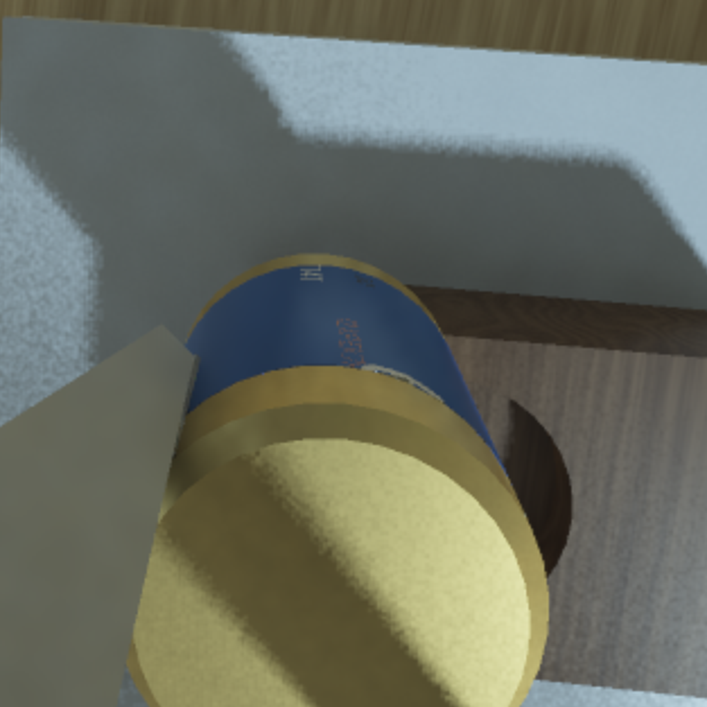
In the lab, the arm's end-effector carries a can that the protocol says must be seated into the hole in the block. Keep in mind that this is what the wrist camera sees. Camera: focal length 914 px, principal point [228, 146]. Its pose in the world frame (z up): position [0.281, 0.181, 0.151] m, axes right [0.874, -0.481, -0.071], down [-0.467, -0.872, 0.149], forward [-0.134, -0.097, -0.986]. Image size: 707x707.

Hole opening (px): [432, 507]
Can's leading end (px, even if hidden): [314, 380]
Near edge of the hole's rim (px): [409, 378]
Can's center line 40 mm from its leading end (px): [324, 561]
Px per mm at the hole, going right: 7.6

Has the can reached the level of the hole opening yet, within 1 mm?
Yes
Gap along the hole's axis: 0 mm
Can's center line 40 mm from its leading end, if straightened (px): [324, 561]
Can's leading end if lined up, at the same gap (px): [432, 507]
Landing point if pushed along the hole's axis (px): [314, 379]

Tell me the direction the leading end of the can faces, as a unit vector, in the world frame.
[0.00, 0.00, -1.00]

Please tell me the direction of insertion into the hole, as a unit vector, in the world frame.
[0.00, 0.00, -1.00]

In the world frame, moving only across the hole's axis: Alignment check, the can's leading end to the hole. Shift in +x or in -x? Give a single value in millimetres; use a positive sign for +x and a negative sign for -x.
6

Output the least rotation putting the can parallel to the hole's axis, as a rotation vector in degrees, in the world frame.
[0, 0, 0]

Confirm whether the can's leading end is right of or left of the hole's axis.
Left

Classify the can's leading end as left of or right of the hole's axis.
Left

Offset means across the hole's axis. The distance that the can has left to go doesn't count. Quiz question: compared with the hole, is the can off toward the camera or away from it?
Toward it

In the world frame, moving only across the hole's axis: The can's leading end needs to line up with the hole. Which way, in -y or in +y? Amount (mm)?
-y, 23 mm
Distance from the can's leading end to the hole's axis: 24 mm
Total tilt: 0.0°
